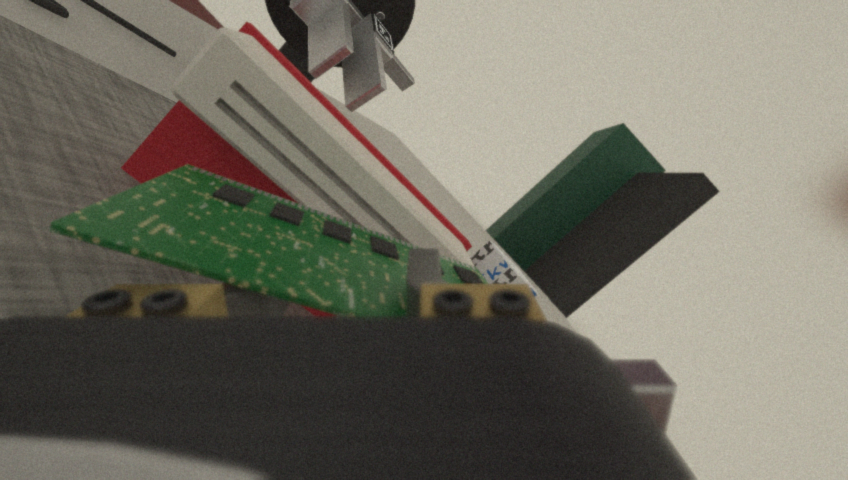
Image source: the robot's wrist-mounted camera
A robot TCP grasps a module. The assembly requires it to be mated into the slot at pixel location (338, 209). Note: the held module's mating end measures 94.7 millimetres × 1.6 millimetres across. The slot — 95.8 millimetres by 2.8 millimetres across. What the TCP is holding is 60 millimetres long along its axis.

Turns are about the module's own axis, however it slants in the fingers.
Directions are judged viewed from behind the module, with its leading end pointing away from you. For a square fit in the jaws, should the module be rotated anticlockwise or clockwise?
anticlockwise

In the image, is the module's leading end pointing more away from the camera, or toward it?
away
